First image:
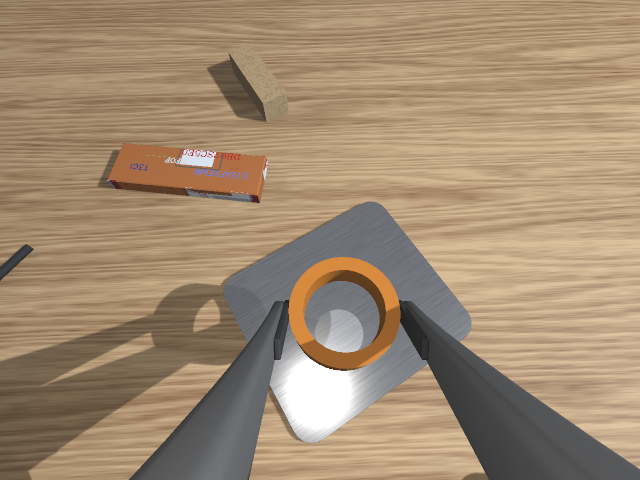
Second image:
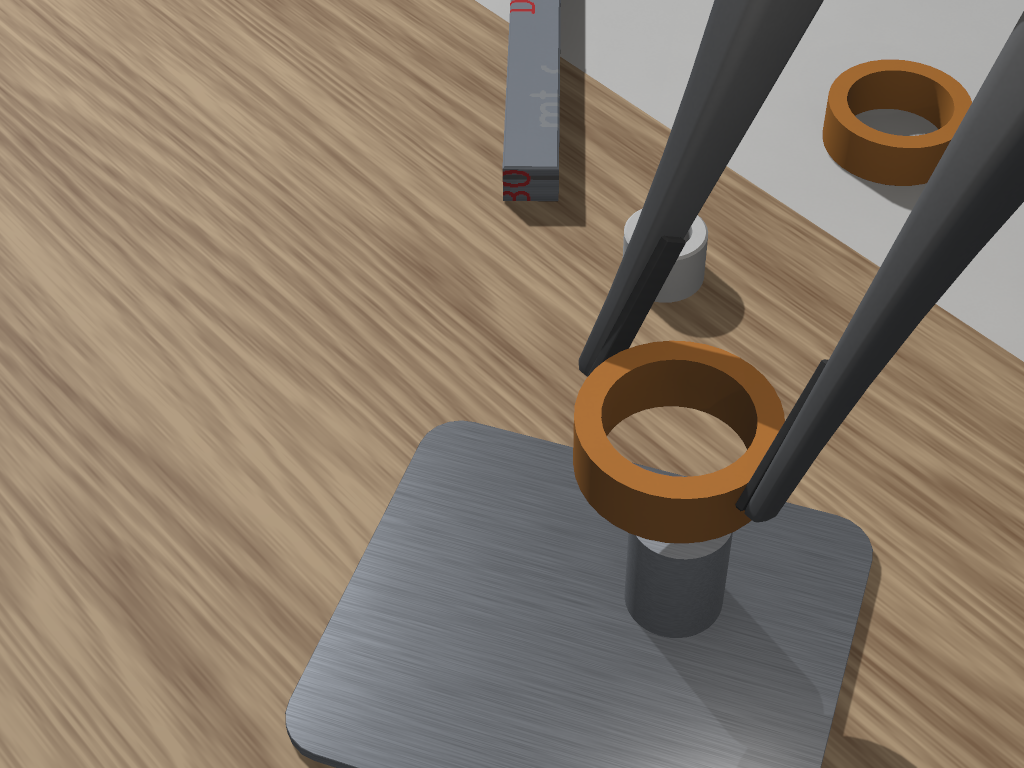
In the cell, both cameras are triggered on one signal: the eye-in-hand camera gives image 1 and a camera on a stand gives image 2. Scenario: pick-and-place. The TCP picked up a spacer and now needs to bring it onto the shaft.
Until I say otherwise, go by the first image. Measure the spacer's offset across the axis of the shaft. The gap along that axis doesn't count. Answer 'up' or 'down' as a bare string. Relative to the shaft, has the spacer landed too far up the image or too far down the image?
up
